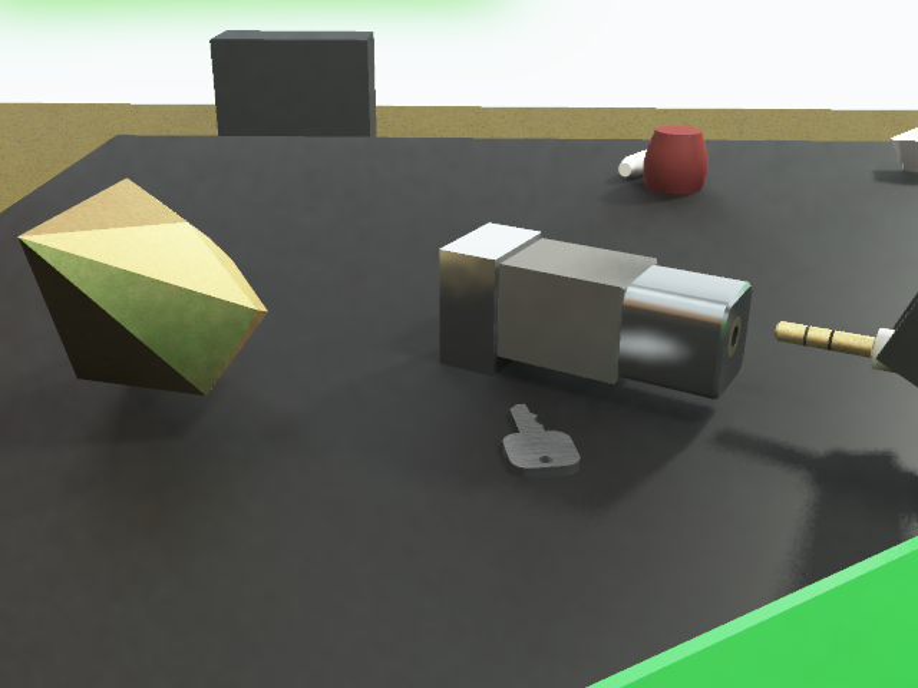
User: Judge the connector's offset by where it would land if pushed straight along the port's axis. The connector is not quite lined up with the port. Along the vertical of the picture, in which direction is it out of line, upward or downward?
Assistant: Upward
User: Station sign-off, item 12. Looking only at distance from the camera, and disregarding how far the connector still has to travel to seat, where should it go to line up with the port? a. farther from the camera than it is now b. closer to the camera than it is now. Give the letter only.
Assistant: b
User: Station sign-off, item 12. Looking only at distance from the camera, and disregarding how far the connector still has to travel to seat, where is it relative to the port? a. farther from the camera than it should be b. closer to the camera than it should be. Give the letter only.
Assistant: a
